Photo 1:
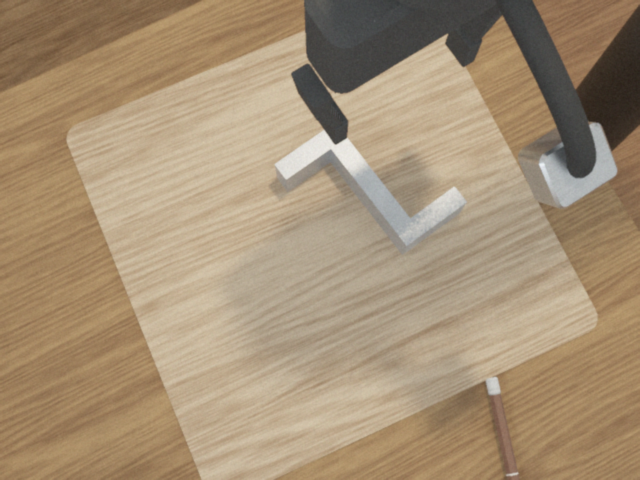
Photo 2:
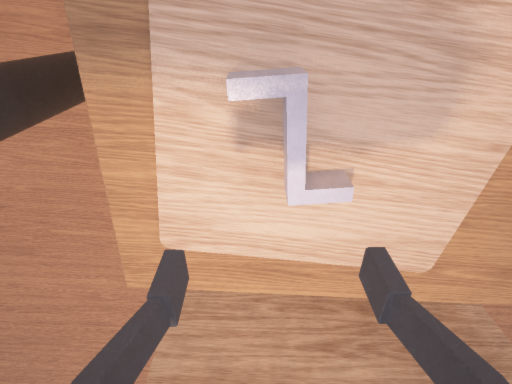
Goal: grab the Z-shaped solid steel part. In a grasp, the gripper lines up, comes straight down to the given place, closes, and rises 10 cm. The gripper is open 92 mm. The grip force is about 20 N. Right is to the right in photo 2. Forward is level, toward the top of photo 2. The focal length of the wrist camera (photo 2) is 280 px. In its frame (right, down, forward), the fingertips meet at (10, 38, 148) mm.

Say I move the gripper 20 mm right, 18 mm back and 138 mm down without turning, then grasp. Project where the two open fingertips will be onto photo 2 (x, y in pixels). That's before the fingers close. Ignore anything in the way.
(238, 173) and (331, 172)

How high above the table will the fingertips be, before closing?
8 mm

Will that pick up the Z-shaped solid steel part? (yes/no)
no

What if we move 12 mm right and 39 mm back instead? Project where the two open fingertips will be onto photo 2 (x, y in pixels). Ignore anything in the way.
(214, 311) and (367, 309)

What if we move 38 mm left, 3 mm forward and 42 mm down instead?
(141, 213) and (282, 212)

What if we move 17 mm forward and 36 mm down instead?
(195, 200) and (347, 199)

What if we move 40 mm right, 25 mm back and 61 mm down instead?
(259, 228) and (380, 226)
